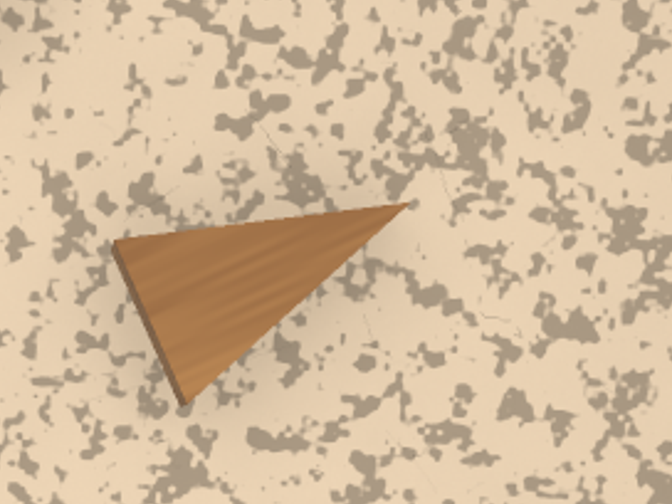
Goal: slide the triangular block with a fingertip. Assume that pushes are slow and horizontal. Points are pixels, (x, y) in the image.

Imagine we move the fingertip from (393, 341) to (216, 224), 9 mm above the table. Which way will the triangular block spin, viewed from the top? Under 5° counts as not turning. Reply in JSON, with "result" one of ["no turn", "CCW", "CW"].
{"result": "CCW"}
